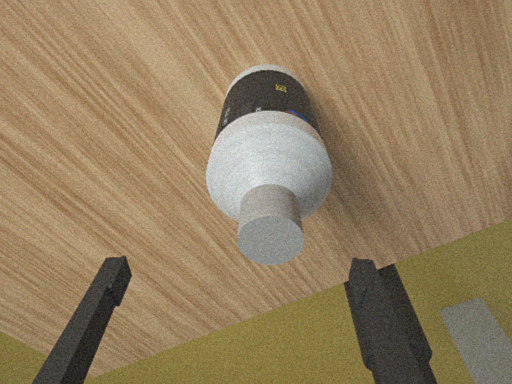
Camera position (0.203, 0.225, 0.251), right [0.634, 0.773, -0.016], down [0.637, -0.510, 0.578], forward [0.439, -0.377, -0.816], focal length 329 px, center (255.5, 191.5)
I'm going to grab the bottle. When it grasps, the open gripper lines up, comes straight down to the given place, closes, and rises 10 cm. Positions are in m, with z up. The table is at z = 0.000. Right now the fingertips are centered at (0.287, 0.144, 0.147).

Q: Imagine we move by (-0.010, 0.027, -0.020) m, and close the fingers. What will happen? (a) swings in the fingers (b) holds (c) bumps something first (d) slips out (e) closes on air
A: b
